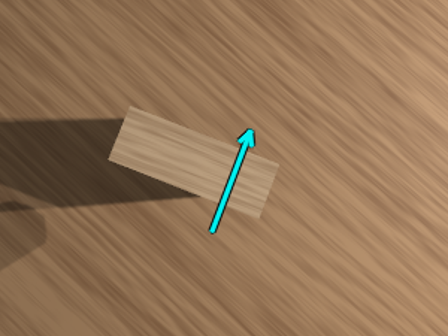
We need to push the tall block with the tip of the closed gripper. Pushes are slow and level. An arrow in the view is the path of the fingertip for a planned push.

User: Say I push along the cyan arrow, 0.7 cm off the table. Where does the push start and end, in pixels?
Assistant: From [212, 230] to [250, 131]

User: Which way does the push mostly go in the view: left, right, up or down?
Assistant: up

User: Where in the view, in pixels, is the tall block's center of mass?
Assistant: [198, 158]

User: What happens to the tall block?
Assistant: It slides, and turns counterclockwise by about 50° (seen from above).
